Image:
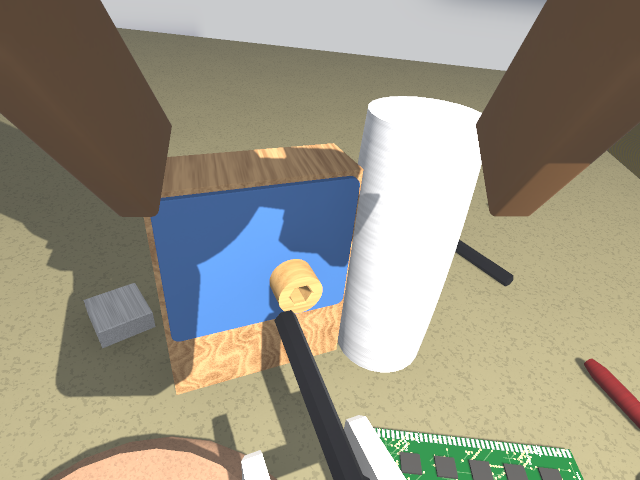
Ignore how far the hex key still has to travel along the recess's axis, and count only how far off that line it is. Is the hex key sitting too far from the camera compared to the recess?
Yes
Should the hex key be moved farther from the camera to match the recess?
No
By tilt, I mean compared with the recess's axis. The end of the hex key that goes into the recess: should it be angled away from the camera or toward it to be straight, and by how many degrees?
Away from the camera, 8°
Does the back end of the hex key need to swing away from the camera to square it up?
No
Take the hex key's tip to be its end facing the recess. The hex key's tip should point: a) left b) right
a
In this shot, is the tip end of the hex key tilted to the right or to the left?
It's tilted to the right.
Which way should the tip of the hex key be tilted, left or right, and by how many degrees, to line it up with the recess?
Left, 4 degrees
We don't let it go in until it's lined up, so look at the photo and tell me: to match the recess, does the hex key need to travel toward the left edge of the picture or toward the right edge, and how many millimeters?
Toward the right edge, 9.3 mm
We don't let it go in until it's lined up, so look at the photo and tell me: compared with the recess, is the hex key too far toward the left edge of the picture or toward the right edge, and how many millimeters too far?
Toward the left edge, 9.3 mm
